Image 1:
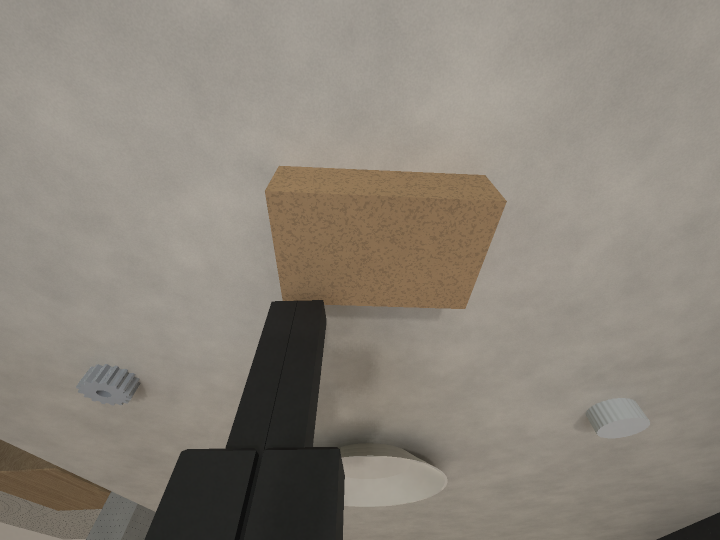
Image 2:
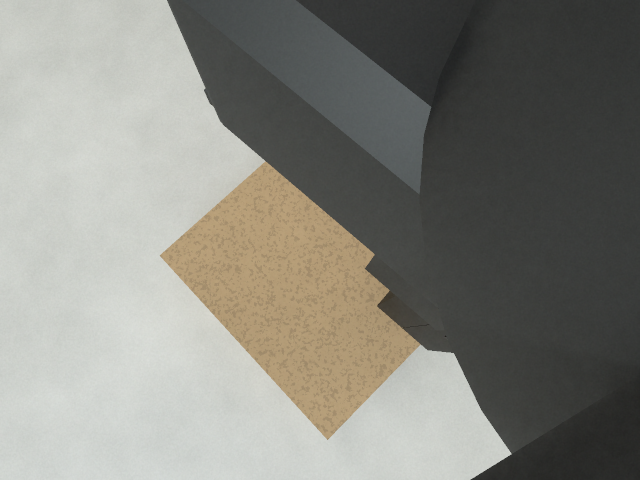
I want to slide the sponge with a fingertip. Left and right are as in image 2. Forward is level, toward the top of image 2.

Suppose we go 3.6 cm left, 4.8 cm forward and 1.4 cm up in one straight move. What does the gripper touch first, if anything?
Nothing
